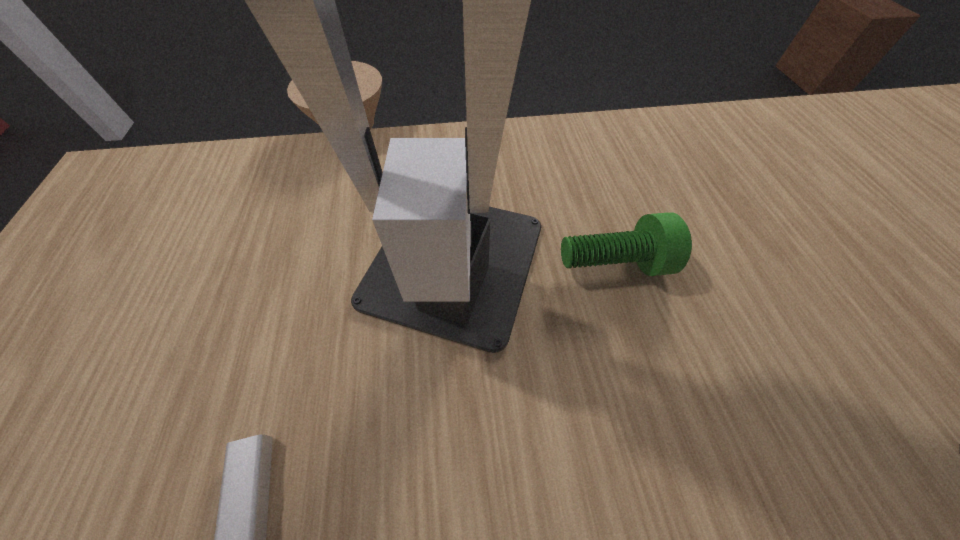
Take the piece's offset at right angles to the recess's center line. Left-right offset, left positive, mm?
6 mm
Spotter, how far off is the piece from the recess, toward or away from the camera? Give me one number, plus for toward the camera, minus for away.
+14 mm
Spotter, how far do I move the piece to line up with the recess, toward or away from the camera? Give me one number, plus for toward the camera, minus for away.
-14 mm
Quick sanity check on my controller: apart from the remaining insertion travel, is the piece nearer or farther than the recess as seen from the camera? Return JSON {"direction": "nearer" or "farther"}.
{"direction": "nearer"}
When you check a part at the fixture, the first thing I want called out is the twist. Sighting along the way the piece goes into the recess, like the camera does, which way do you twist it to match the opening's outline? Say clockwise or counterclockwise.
clockwise
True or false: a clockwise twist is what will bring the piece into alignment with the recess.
True
